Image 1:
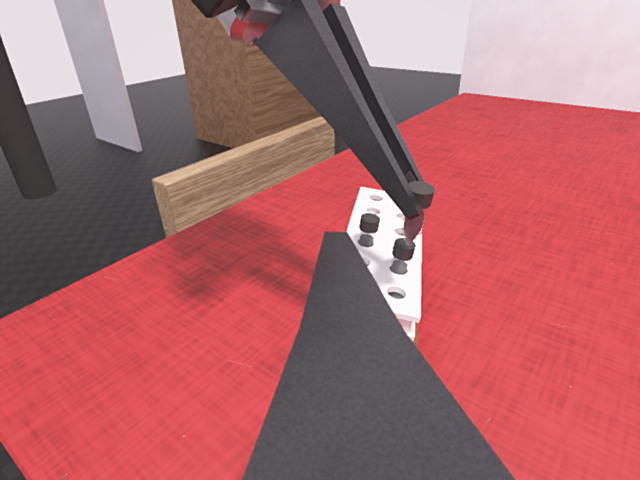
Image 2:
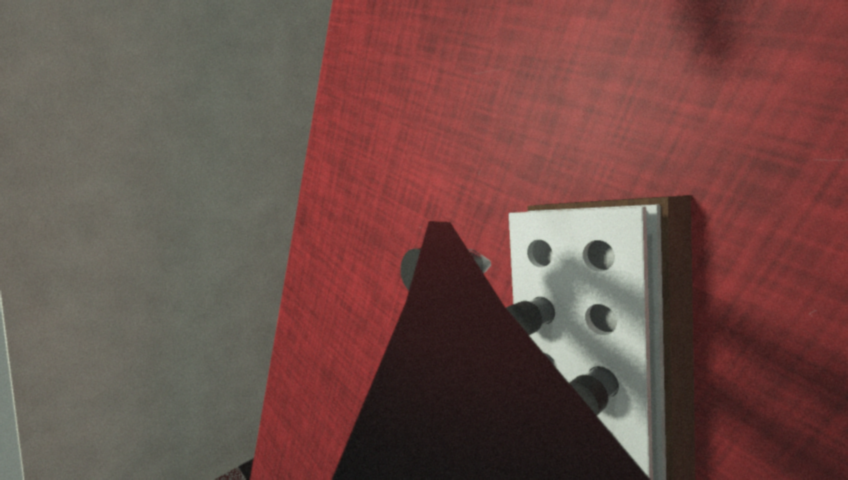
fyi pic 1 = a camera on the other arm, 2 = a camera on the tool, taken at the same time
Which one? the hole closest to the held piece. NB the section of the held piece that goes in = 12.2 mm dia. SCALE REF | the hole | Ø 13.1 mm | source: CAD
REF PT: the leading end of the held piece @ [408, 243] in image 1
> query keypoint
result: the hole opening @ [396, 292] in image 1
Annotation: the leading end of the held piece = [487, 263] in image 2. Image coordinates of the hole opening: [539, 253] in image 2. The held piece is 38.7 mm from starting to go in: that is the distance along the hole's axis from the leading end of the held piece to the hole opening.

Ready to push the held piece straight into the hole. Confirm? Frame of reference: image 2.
Not yet. Tilt the held piece's rear end 4° toward the bottom of the picture and 3° further from the camera, pivoting on its tip. Move the held piece 1.0 mm toward the bottom of the picture and 0.5 mm further from the camera. Then guide it straight in.
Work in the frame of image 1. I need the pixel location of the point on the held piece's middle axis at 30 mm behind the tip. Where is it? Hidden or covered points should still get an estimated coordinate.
[418, 201]
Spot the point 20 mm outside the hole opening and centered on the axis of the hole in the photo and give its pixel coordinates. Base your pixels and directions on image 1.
[402, 268]
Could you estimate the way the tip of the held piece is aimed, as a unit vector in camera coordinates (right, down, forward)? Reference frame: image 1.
[-0.05, 0.80, 0.60]
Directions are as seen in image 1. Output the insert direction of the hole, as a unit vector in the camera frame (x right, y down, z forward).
[-0.10, 0.84, 0.54]
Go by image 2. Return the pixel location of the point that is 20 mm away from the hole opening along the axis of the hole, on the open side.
[514, 259]
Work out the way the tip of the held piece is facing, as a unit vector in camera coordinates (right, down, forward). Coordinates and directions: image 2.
[0.71, -0.02, 0.70]
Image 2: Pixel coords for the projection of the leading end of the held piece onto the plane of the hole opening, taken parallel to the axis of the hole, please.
[539, 251]
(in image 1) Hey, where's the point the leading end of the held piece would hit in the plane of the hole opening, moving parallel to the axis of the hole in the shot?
[396, 293]
